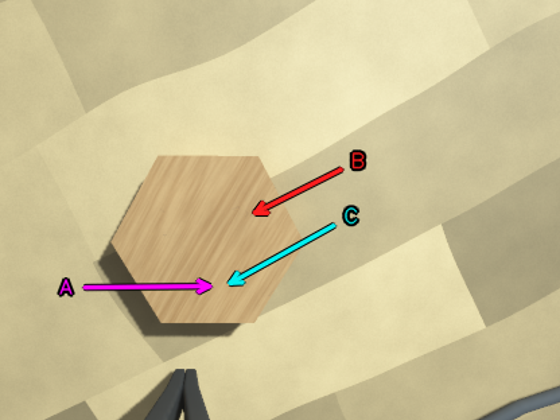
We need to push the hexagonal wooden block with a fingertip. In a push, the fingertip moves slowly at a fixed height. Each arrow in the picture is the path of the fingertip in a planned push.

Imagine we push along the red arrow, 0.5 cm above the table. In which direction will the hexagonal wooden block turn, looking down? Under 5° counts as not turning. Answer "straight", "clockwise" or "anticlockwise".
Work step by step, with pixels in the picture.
The push goes from [341, 169] to [255, 212].
In the picture, it goes mostly left.
The center of mass is at [208, 241].
The push's line passes through the center of mass.
Pushing left, through the center of mass, slides it with almost no turn.
Answer: straight
